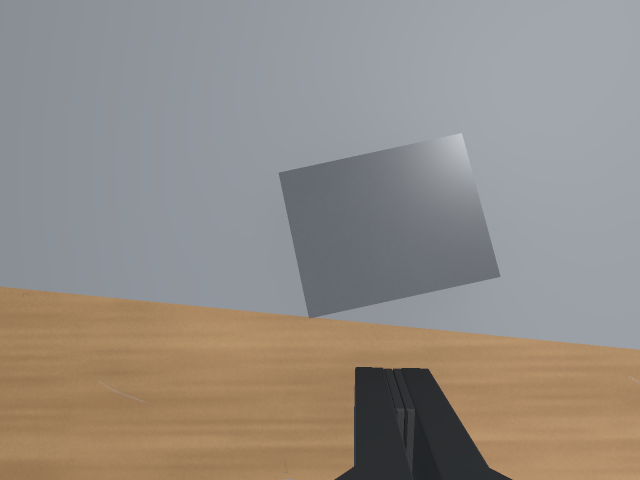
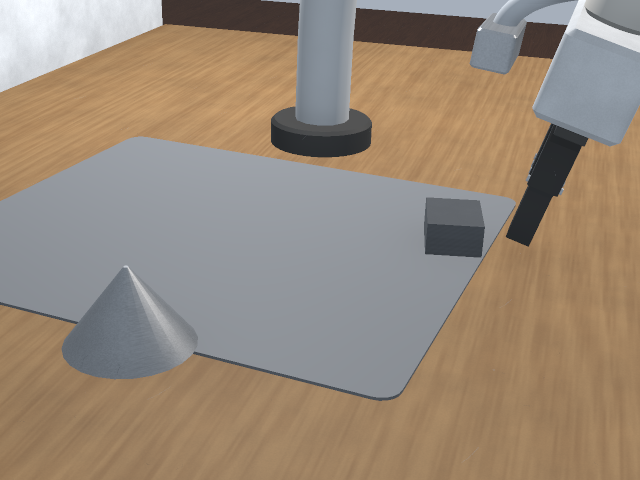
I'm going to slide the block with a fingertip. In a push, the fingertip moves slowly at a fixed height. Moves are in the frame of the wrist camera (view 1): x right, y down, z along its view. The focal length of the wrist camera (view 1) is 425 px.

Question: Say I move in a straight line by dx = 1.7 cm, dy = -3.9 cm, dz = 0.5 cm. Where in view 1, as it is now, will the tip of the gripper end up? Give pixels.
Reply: [451, 247]

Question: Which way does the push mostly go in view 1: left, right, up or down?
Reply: up

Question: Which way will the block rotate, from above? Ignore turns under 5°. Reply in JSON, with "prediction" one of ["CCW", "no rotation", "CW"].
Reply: {"prediction": "CCW"}

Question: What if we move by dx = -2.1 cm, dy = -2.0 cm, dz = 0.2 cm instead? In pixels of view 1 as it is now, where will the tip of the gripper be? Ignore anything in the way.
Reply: [309, 318]

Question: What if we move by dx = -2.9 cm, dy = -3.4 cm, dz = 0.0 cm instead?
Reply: [282, 265]
